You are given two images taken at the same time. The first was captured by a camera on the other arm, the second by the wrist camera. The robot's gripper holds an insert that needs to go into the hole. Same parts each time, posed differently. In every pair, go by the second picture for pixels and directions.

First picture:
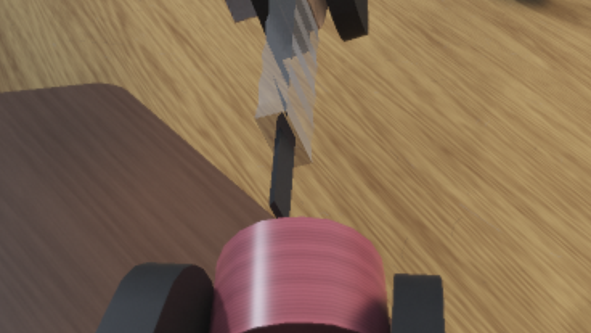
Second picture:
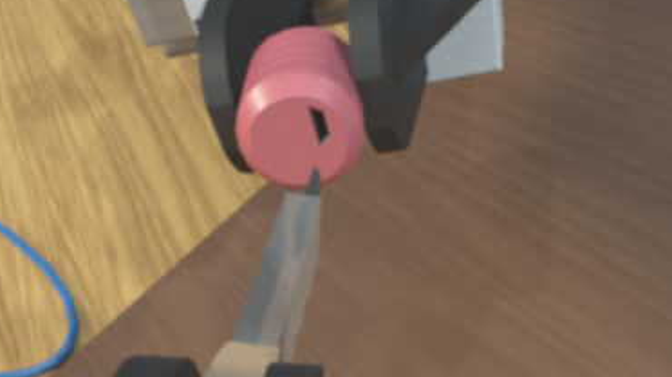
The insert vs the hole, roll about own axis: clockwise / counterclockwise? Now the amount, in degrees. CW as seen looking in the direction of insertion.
clockwise, 17.6°
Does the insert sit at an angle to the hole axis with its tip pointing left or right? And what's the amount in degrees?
right, 5.3°
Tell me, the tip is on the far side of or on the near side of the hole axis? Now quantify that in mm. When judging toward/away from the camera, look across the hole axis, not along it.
far side, 2.5 mm
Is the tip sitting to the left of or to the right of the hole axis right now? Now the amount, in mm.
right, 0.3 mm
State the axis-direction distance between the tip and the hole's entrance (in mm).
9.7 mm

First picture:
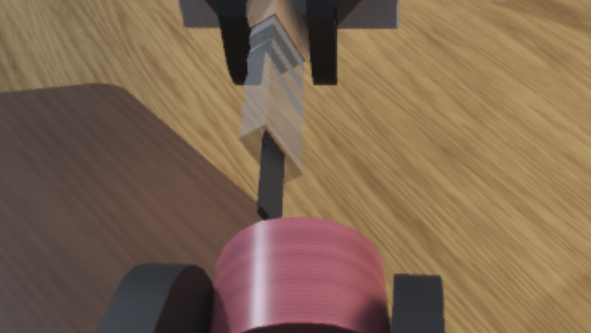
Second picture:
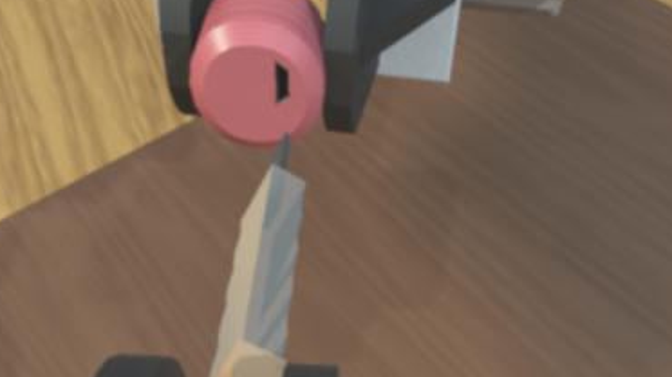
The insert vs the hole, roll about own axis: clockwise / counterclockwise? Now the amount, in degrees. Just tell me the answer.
clockwise, 28.3°
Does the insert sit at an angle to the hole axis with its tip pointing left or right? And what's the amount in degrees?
right, 0.3°
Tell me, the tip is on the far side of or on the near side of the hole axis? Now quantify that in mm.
far side, 2.9 mm
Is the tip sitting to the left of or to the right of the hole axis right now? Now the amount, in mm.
right, 1.2 mm
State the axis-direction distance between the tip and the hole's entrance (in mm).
9.5 mm
